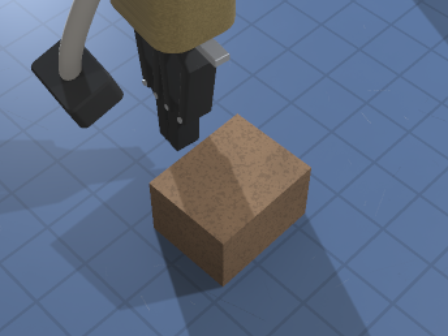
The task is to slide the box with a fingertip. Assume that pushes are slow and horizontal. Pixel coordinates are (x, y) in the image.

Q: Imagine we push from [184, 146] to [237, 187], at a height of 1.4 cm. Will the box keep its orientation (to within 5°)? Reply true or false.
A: false
